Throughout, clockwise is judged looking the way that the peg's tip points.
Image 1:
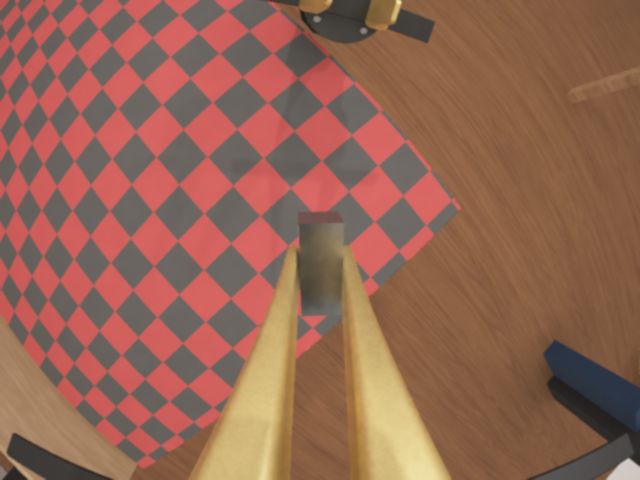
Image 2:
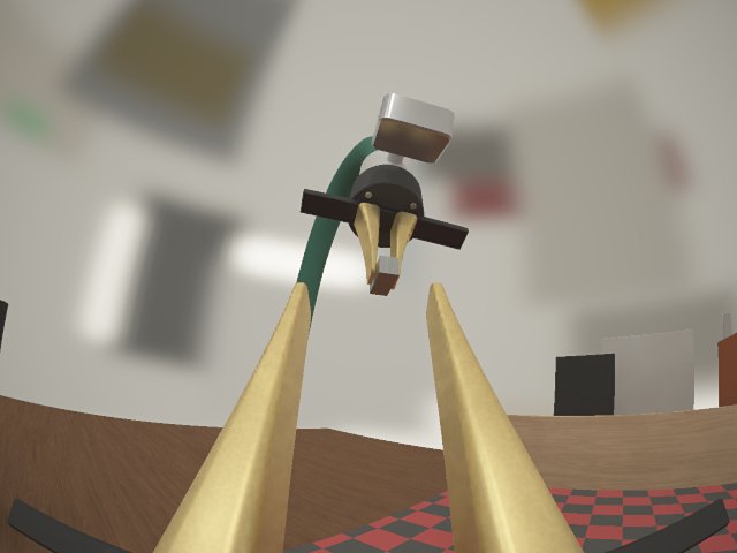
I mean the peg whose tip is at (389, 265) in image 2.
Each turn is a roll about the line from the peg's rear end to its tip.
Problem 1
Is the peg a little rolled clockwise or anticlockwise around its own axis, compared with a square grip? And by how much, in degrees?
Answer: 5 degrees clockwise
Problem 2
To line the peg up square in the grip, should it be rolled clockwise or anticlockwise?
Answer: Anticlockwise
